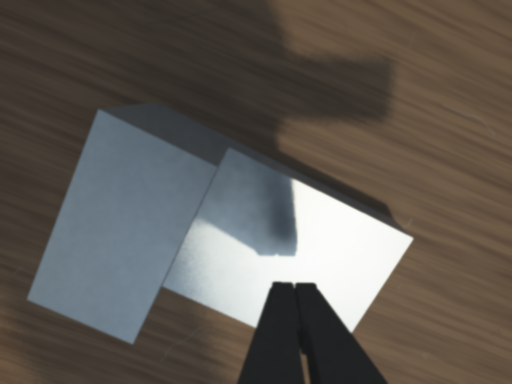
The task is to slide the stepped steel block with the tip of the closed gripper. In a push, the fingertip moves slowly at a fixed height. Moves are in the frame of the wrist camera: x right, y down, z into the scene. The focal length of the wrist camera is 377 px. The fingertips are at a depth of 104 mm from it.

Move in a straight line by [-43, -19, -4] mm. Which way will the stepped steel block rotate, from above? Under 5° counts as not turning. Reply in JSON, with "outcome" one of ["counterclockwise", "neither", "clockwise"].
{"outcome": "neither"}
